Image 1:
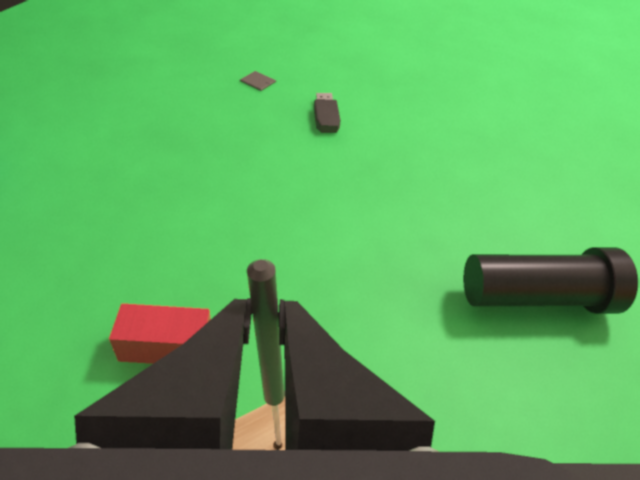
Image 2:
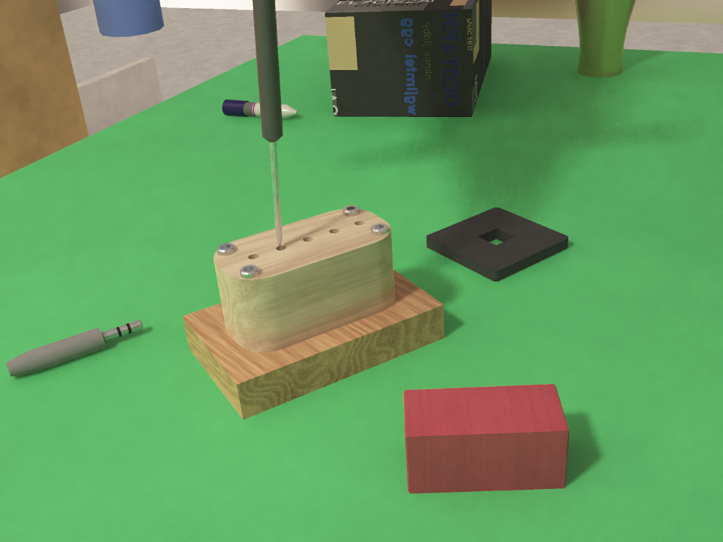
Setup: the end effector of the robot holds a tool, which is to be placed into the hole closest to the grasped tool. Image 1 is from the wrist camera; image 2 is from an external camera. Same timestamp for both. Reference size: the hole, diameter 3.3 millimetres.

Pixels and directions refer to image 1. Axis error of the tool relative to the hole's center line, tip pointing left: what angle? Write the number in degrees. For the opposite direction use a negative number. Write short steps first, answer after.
Tip at [279, 445]
50 mm back along its center line: [271, 371]
If it were straight, that would be at [282, 371]
The difference has a component of 11.1 px left
At about 3.76 px/mm, that's 11.1 / 3.76 = 3.0 mm
Its rear end leans asin(3.0 / 50) = 3° that way, so its tip points right
Answer: -3

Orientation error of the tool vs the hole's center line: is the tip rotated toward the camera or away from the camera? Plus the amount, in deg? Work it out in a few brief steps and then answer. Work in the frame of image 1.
Tip at [279, 445]
50 mm back along its center line: [271, 371]
If it were straight, that would be at [282, 371]
The difference has a component of 0.1 px away from the camera
At about 3.4 px/mm, that's 0.1 / 3.4 = 0.0 mm
Its rear end leans asin(0.0 / 50) = 0° that way
Answer: 0°
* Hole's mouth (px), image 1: [277, 444]
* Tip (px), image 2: [279, 247]
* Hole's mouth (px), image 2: [281, 247]
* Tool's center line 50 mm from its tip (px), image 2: [269, 86]
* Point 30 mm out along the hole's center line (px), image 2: [269, 155]
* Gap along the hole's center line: 0.2 mm
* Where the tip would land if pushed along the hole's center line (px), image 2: [279, 247]
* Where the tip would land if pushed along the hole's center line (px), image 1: [279, 445]

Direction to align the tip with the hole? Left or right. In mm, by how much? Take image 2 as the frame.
Right, 0.4 mm

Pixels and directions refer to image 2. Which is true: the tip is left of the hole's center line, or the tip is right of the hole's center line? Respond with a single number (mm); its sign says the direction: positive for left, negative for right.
+0.4
